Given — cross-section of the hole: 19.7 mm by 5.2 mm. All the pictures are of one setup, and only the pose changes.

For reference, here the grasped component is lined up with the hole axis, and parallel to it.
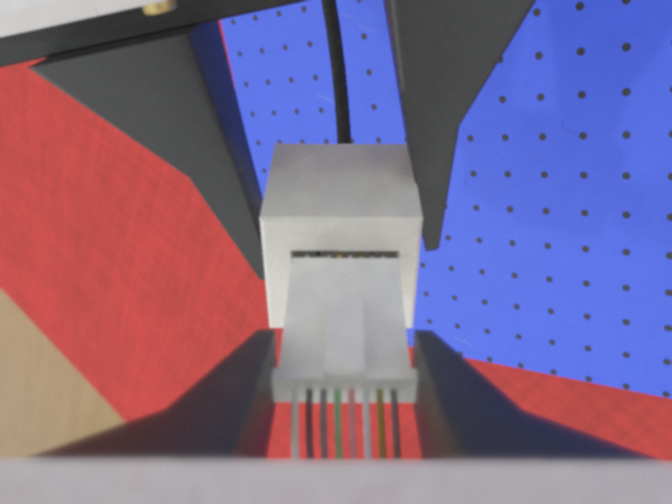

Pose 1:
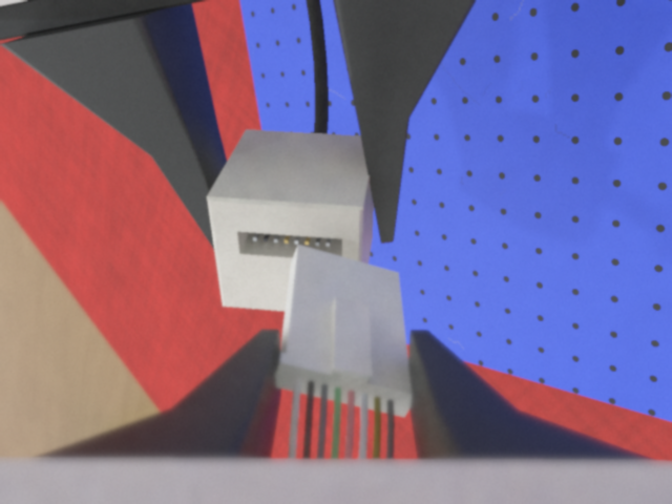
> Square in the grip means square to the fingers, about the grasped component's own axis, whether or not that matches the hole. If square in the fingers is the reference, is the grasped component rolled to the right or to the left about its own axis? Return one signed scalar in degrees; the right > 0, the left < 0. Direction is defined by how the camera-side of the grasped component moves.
19

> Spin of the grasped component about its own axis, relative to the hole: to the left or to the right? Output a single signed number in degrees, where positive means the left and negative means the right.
-19
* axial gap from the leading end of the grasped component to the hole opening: 0.42 cm

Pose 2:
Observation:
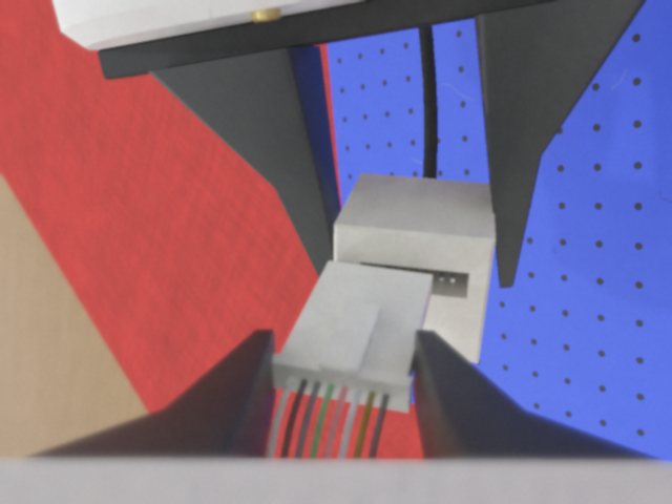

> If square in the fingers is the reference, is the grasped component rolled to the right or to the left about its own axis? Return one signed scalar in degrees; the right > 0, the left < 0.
0

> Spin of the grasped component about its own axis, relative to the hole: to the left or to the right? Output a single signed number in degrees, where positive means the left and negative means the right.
0
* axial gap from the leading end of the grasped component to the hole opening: 0.12 cm

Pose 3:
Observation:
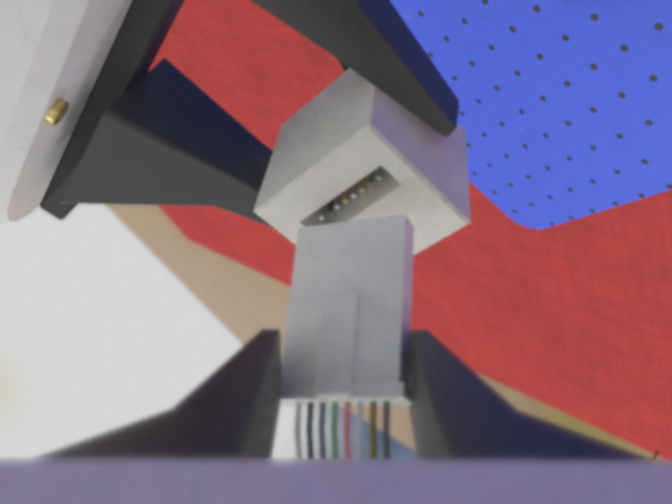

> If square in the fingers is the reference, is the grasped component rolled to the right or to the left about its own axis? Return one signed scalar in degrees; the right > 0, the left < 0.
-23

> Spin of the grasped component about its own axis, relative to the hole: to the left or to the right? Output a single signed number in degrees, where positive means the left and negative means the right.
-23
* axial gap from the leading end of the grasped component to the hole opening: 0.55 cm

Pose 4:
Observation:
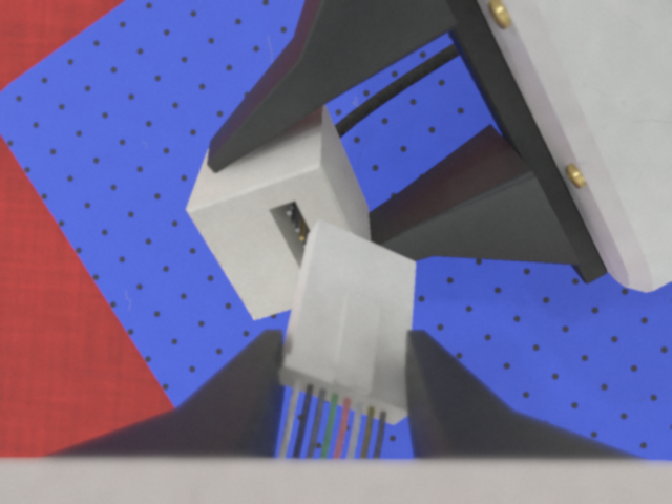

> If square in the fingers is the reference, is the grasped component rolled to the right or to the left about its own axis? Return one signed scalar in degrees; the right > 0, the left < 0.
27

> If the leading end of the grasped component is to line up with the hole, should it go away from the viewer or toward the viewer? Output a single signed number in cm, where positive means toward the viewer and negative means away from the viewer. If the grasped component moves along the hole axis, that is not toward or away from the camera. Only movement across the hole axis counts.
-0.45

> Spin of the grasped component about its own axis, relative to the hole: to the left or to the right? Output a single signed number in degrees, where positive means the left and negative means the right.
41
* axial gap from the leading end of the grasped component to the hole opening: 0.61 cm

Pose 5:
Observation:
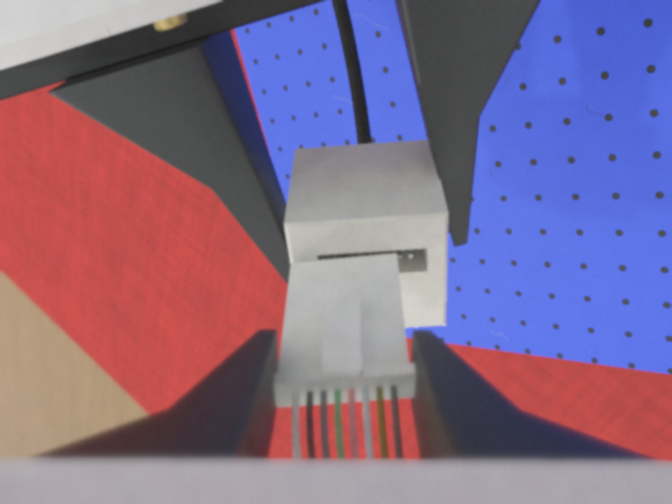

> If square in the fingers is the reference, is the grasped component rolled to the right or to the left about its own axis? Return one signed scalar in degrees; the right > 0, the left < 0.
-7

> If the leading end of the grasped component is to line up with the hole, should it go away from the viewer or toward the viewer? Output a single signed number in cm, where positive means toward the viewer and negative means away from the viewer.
0.03

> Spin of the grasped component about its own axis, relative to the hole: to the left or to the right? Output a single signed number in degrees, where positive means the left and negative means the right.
2
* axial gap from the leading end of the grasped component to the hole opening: 0.05 cm

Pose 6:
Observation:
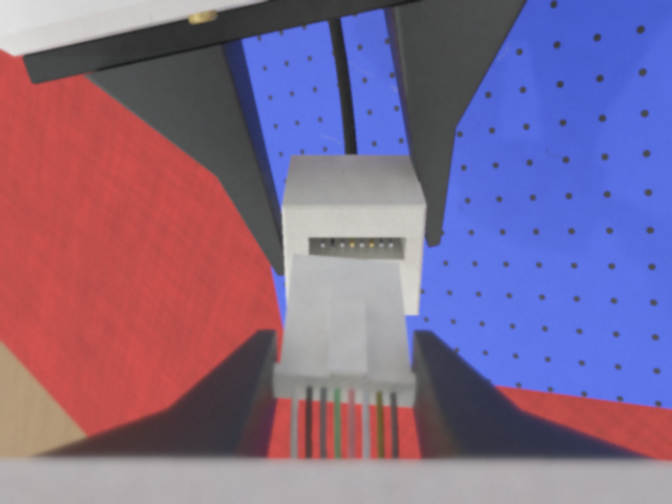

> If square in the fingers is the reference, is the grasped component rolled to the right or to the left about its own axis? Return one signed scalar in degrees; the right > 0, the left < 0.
6

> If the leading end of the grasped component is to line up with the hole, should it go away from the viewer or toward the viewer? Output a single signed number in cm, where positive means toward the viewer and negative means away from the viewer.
-0.39

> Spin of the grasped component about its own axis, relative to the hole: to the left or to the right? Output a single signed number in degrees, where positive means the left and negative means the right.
-6
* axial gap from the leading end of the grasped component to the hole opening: 1.39 cm

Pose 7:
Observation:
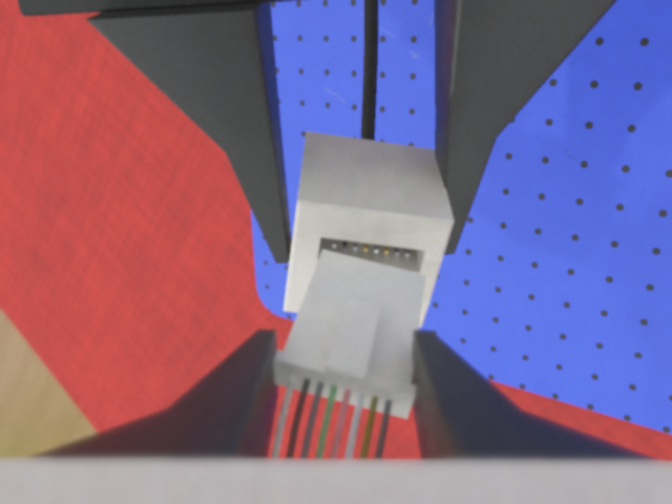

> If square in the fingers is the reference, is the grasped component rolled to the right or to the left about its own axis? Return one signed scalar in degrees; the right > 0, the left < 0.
9

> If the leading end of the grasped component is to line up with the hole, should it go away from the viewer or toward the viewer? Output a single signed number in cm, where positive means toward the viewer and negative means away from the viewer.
0.01

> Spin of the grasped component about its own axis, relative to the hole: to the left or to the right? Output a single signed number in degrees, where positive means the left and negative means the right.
-1
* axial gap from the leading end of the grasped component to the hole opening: 0.47 cm
